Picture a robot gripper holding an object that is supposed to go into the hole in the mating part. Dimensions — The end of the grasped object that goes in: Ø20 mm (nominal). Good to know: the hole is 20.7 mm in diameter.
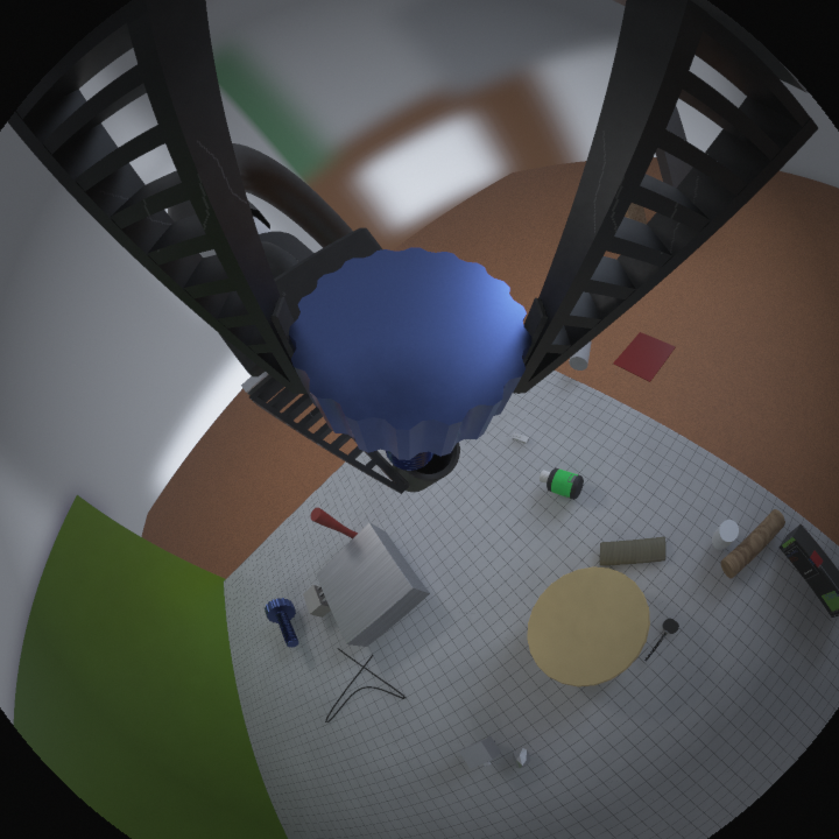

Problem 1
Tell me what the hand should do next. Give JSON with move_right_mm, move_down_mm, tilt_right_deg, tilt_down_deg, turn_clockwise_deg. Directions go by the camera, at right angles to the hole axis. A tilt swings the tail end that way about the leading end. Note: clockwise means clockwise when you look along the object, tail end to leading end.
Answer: {"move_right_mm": 7.8, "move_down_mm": -0.2, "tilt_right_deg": 5, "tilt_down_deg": 8, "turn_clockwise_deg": 0}
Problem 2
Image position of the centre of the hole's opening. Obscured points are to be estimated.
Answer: [428, 448]
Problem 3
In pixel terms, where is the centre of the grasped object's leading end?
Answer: [409, 447]
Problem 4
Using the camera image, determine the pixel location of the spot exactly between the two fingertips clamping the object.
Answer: [409, 383]
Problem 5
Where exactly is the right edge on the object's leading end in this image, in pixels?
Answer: [432, 447]
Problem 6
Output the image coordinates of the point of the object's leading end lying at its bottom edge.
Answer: [409, 469]
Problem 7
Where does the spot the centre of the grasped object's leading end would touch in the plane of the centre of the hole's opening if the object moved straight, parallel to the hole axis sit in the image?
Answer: [409, 448]
